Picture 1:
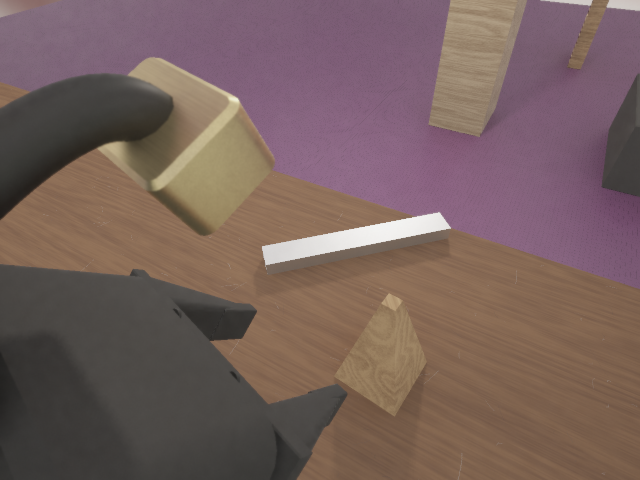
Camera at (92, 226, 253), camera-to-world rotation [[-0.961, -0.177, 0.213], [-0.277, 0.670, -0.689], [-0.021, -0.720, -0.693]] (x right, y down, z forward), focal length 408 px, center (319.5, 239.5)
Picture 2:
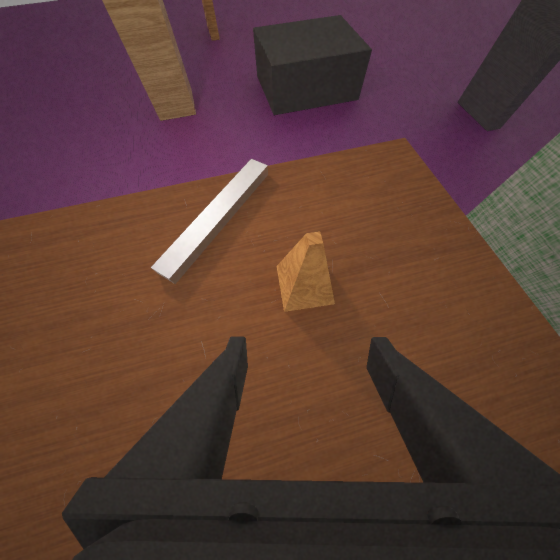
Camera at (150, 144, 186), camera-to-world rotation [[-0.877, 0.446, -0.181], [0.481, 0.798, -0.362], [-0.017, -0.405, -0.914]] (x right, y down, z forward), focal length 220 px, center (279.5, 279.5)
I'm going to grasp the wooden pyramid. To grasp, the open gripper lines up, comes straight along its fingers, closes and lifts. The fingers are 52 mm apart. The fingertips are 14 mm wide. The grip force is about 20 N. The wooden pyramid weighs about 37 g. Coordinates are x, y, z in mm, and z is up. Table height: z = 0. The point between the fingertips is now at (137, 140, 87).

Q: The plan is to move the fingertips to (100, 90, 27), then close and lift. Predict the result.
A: It's held firmly, and lifts cleanly.

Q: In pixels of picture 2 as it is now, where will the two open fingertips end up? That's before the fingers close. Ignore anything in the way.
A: (273, 278) and (339, 278)
